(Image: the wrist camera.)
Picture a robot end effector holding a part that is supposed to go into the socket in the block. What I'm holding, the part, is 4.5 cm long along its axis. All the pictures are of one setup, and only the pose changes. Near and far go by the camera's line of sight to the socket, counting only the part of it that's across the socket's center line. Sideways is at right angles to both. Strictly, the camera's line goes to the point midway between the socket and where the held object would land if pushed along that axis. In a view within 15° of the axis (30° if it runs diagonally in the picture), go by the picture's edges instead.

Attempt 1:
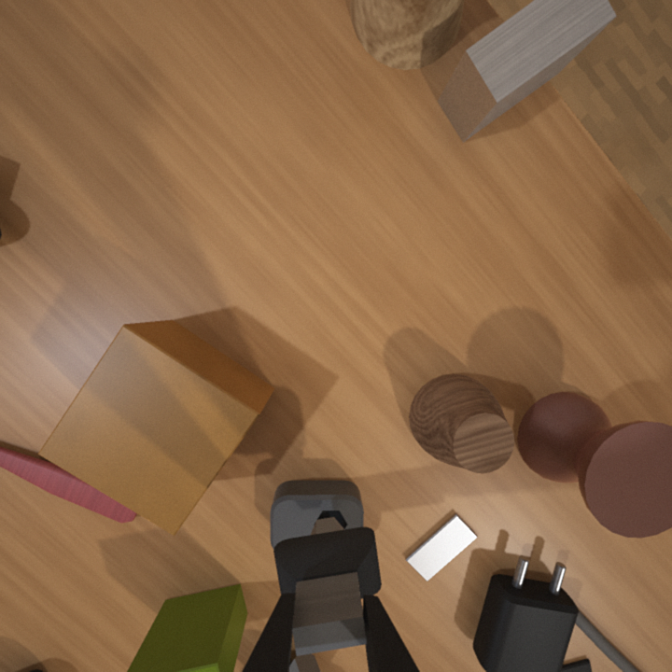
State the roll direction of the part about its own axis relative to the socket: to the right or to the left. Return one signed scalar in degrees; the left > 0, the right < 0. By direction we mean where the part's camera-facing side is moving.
9
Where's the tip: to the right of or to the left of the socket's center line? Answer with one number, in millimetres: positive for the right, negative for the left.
-1.5
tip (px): (327, 532)
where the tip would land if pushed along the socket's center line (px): (327, 515)
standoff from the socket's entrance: 11.2 mm

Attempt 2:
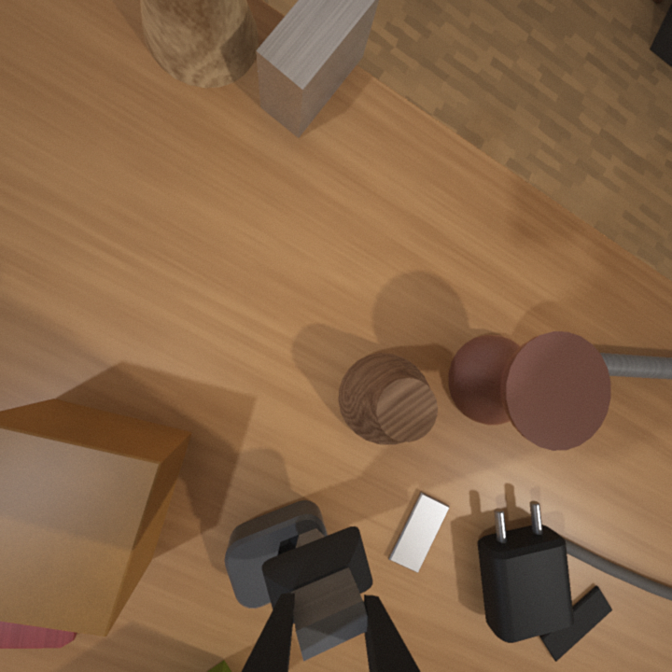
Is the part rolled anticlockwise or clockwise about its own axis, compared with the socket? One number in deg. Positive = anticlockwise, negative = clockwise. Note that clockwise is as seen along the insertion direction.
-3
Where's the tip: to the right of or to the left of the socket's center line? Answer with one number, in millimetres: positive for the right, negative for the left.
7.3
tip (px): (311, 545)
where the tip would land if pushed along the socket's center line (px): (311, 545)
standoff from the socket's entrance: 0.6 mm

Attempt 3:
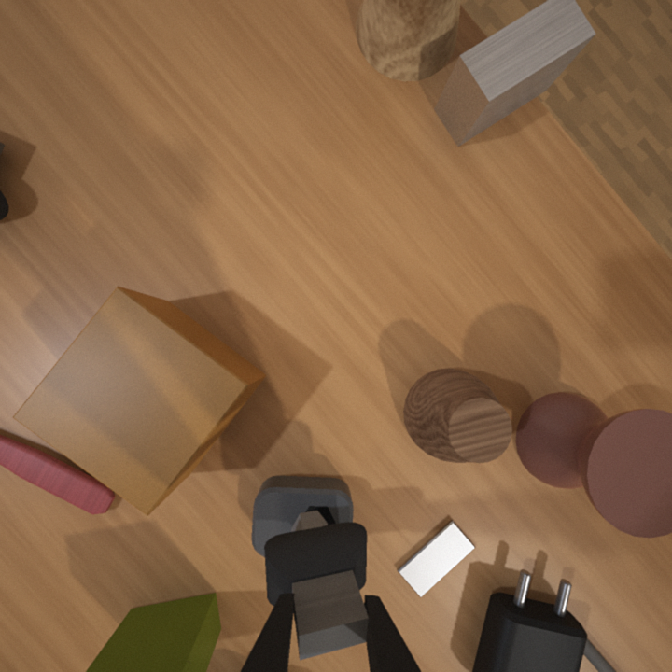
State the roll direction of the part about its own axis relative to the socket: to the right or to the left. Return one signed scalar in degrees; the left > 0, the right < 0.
5
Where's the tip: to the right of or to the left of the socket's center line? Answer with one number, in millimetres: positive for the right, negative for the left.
-3.5
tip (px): (308, 524)
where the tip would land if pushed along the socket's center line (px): (309, 521)
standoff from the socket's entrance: 2.4 mm

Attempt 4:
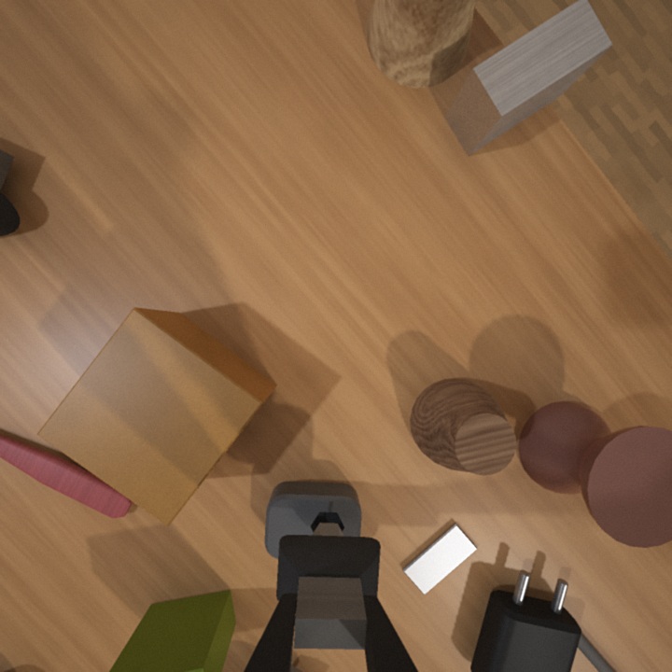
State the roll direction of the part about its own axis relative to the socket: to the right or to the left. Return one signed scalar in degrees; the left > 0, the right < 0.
0
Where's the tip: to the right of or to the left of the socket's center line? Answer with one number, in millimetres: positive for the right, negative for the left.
0.0
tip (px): (327, 537)
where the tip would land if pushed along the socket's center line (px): (327, 527)
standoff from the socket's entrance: 7.6 mm

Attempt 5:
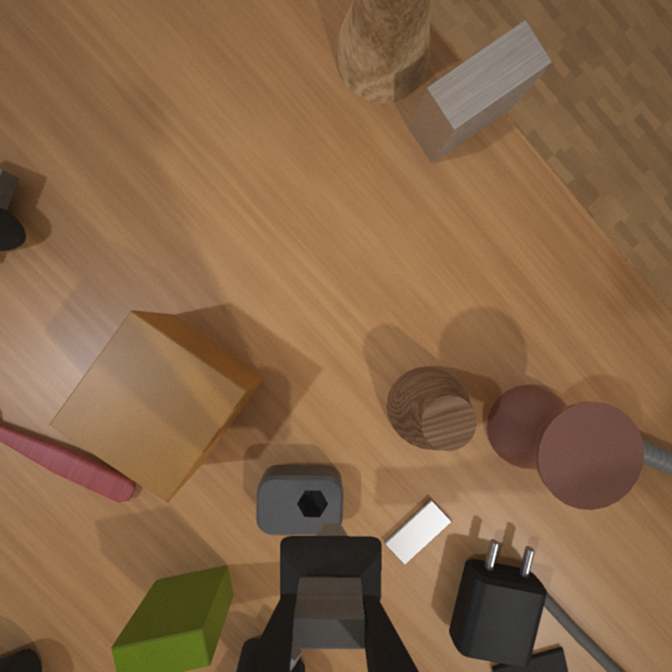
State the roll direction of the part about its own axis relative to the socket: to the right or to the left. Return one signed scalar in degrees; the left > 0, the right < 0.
1
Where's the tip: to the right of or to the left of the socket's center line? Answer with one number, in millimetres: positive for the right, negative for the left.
8.6
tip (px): (331, 537)
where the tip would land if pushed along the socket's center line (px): (330, 507)
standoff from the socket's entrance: 23.9 mm

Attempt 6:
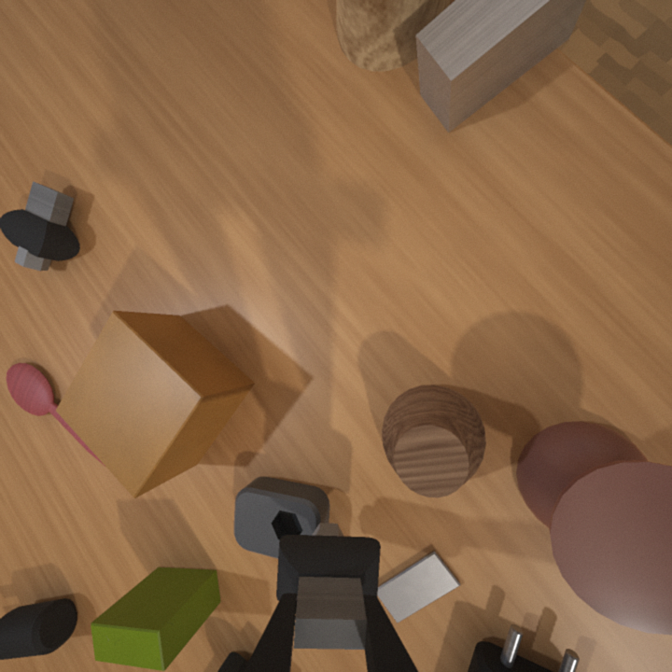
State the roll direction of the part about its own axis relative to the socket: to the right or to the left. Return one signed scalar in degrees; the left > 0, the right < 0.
0
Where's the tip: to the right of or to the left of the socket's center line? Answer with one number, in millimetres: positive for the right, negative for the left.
16.6
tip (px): (327, 537)
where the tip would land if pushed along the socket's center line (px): (329, 534)
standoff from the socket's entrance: 2.4 mm

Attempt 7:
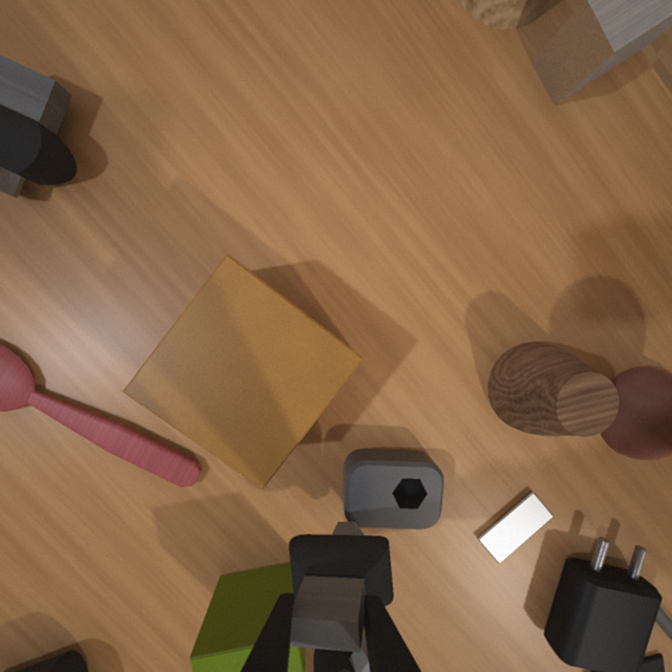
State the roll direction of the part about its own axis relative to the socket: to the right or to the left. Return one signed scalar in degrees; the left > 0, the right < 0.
9
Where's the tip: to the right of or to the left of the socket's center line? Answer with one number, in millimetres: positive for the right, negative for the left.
-29.6
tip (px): (348, 536)
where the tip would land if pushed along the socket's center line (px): (348, 533)
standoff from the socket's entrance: 1.9 mm

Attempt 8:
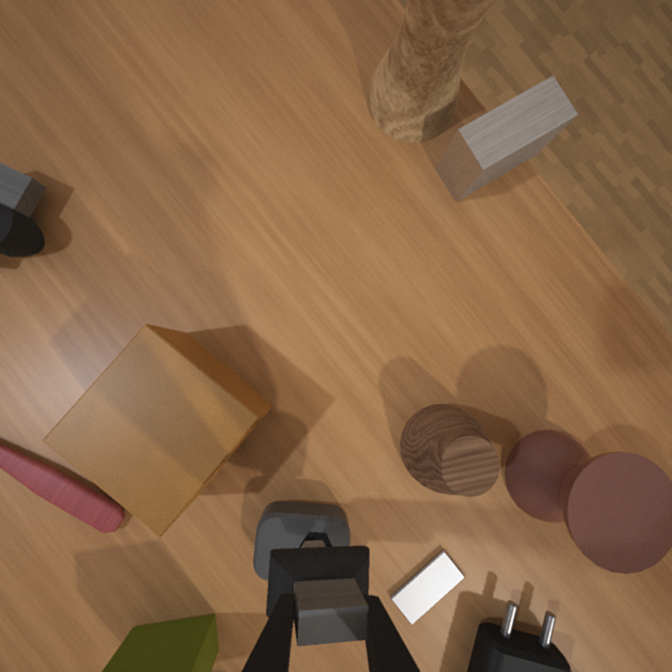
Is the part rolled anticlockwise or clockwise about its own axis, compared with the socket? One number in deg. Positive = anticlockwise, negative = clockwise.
2
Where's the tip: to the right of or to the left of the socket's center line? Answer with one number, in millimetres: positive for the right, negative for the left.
-1.4
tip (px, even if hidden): (312, 556)
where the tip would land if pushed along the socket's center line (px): (313, 543)
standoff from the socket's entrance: 10.5 mm
